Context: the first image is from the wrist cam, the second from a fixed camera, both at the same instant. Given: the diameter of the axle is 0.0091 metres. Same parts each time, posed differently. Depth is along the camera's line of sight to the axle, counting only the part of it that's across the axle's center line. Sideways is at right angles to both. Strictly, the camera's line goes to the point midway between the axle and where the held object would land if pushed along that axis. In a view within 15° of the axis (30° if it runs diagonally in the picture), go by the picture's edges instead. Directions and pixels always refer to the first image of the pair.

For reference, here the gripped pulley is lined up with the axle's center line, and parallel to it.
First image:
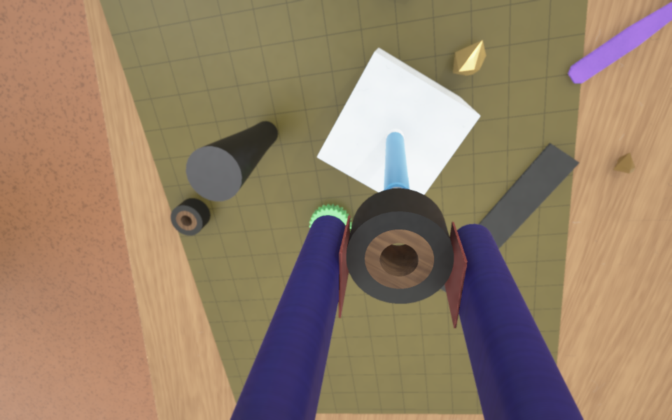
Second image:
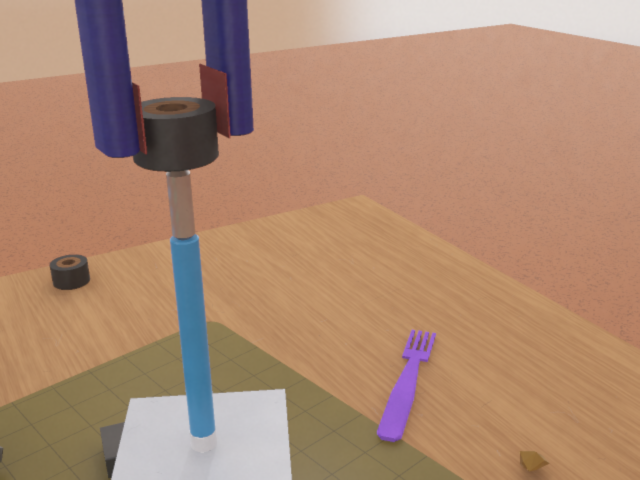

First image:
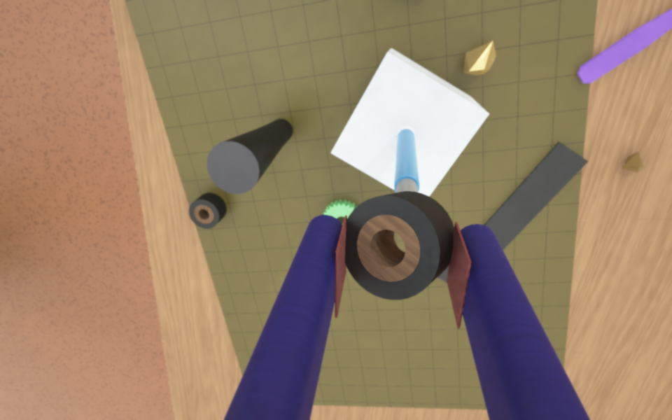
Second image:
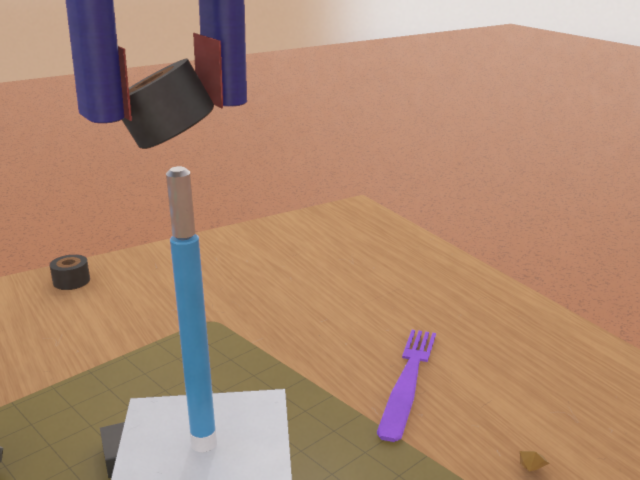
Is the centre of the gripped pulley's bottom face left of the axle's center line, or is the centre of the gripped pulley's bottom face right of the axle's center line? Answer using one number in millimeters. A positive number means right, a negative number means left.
0.7

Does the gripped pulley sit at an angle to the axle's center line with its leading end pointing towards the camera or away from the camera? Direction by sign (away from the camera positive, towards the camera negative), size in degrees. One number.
17.0

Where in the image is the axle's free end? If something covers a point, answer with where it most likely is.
x=407, y=213

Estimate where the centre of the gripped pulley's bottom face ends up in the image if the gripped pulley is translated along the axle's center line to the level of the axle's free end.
x=409, y=217

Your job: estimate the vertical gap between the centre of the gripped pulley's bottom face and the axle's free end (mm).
16.4 mm

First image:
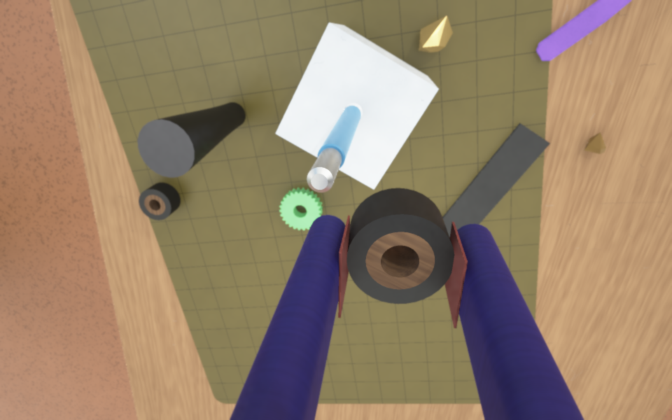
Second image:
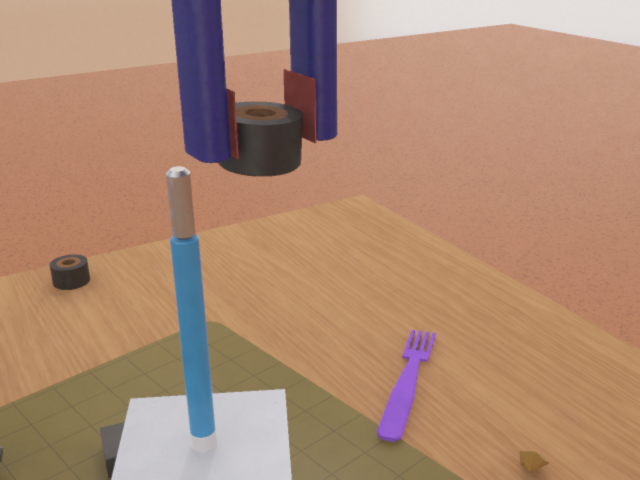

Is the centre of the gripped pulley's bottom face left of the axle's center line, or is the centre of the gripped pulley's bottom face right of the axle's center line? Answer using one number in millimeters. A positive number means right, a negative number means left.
28.7

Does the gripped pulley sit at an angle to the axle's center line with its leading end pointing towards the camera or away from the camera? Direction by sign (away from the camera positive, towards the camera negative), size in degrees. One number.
-2.0

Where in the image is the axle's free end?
x=319, y=181

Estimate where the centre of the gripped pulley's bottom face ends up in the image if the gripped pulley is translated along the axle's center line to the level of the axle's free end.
x=396, y=227

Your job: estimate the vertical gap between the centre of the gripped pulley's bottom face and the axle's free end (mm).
1.5 mm

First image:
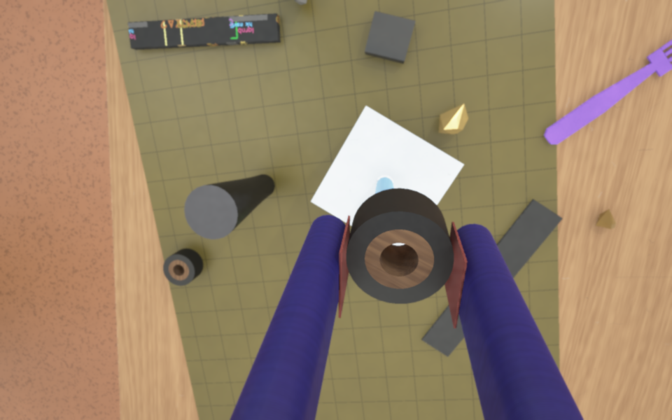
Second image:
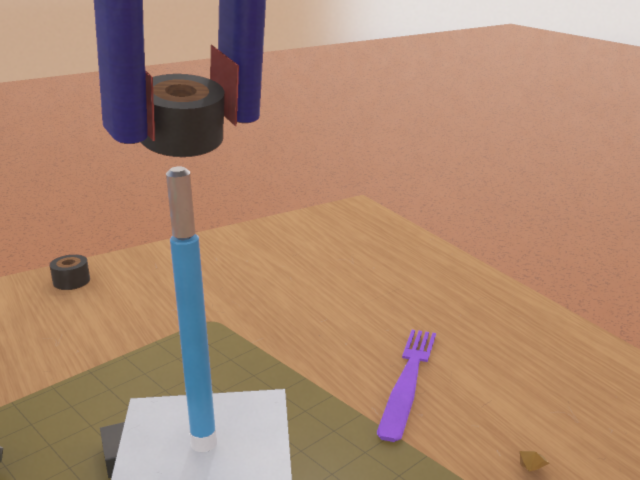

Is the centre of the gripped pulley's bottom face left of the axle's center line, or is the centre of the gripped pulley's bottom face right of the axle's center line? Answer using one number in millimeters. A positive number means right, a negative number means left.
5.1

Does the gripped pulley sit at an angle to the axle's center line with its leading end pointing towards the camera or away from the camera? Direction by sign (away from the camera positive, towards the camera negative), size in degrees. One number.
-11.4

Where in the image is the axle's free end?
x=383, y=235

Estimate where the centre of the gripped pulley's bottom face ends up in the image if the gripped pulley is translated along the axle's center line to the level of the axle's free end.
x=397, y=223

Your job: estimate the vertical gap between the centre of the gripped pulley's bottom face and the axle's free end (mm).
10.0 mm

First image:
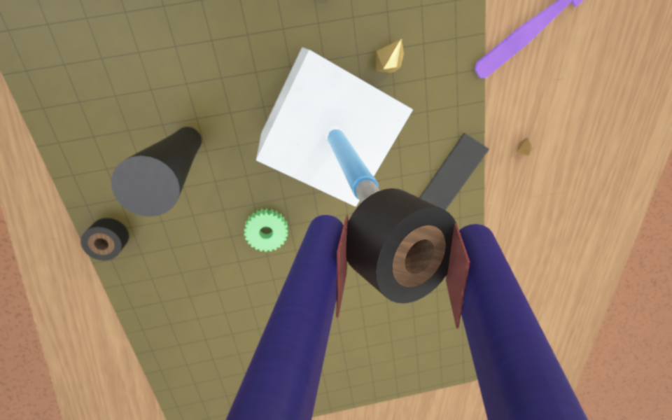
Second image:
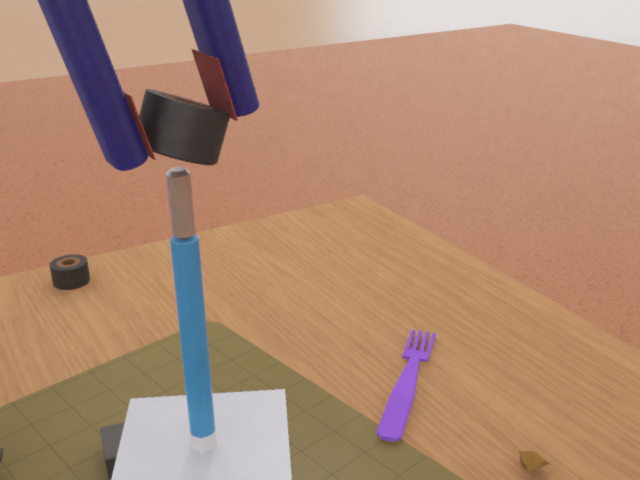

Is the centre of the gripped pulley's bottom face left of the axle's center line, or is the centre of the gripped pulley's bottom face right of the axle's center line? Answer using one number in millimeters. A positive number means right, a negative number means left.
-2.4

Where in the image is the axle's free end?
x=381, y=216

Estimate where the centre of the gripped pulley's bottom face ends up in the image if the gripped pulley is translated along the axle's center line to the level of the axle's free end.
x=377, y=223

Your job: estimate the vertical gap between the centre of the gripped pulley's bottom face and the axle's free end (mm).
7.2 mm
